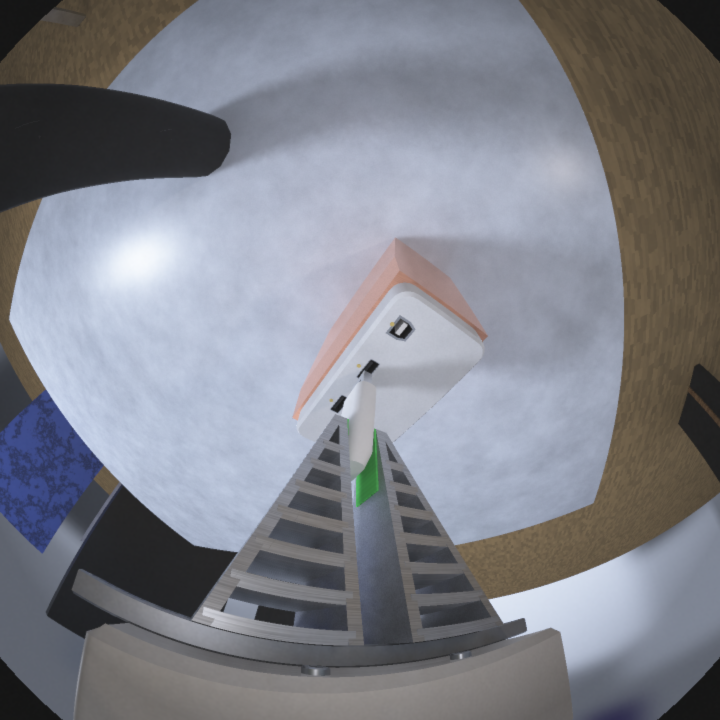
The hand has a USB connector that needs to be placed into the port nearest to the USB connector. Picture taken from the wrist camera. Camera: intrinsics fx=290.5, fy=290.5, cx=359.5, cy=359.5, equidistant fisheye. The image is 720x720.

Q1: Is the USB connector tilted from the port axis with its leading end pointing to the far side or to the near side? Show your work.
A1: Leading end at (362, 381)
50 mm back along its center line: (350, 463)
If it were straight, that would be at (358, 467)
The difference has a component of 3.3 px to the near side
At about 1.63 px/mm, that's 3.3 / 1.63 = 2.0 mm
Its rear end leans asin(2.0 / 50) = 2° that way, so its leading end points to the far side
Answer: Far side
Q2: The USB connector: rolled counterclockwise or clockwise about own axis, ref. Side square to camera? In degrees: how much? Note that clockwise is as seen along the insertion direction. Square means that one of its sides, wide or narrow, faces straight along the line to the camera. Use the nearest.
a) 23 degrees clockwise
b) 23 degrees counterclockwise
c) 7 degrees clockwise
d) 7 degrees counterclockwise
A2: a
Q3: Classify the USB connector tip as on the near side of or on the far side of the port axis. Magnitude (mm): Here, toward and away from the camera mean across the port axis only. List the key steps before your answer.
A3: Leading end at (362, 381), port at (368, 370)
Gap along the axis ≈ 2.9 mm
Pushed straight in, it lands at (362, 377)
Its miss has a component of 7.0 px to the far side
Scale that way ≈ 1.67 px/mm
Offset = 7.0 / 1.67 = 4.2 mm
Answer: Far side, 4.2 mm
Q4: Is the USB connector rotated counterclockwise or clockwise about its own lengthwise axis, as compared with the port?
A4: Counterclockwise
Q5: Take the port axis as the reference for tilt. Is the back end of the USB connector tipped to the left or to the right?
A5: left
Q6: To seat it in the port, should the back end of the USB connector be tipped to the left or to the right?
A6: right
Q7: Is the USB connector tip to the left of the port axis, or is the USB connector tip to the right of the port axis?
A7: Left
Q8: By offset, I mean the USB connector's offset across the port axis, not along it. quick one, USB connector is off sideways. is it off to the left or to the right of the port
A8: to the left
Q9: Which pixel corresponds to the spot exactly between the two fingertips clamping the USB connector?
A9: (352, 434)
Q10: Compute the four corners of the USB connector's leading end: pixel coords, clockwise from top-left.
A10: (364, 370), (372, 374), (360, 391), (352, 387)
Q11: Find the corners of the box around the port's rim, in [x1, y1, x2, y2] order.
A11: [356, 359, 379, 381]
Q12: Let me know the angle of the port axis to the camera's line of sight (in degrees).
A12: 36 degrees
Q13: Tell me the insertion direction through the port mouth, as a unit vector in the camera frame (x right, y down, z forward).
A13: [0.03, -0.55, 0.83]
